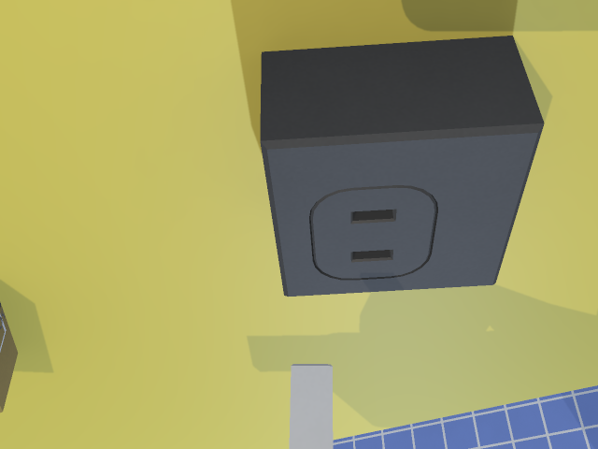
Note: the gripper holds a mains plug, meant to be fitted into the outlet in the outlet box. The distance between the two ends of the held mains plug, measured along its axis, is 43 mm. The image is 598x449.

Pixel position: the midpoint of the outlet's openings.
x=372, y=237
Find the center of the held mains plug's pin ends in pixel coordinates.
x=311, y=374
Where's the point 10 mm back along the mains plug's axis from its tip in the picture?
x=311, y=438
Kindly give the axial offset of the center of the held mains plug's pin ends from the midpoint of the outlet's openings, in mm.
30
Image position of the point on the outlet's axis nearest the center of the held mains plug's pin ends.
x=389, y=380
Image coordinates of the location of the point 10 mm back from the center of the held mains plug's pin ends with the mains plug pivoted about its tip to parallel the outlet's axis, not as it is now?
x=314, y=435
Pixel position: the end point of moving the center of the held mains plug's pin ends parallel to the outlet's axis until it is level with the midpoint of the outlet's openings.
x=306, y=228
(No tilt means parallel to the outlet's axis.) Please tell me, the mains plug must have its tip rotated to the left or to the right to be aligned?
To the left.
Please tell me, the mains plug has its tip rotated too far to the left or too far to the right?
Too far to the right.
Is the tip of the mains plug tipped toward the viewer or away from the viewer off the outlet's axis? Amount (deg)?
12° toward
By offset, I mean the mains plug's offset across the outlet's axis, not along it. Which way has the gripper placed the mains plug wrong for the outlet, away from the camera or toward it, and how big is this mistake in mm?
Toward the camera, 4 mm.
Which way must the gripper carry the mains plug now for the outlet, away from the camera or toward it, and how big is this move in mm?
Away from the camera, 4 mm.
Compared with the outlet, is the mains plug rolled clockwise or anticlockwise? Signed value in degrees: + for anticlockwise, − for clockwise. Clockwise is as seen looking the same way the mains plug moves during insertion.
-3
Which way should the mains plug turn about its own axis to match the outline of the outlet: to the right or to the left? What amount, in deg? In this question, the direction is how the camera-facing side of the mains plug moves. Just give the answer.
3° left
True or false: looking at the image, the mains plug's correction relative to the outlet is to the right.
True
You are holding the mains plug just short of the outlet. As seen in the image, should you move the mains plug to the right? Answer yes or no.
Yes
